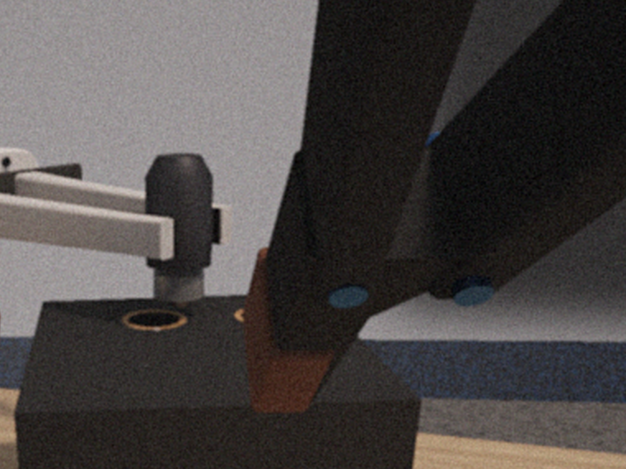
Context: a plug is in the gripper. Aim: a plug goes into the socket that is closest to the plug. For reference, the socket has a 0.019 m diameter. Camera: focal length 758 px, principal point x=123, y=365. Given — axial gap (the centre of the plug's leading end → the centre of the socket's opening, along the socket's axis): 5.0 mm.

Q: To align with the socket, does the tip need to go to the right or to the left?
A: left
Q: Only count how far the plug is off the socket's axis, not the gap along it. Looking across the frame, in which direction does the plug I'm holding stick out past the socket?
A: To the right.
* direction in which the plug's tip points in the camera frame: [0.02, 0.93, 0.36]
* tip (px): x=178, y=301
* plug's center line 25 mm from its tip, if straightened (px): x=178, y=232
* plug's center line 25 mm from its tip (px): x=178, y=232
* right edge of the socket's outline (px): x=180, y=319
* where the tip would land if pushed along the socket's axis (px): x=178, y=315
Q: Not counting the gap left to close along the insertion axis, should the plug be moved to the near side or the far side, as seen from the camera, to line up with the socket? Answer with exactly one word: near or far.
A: near
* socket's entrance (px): x=154, y=319
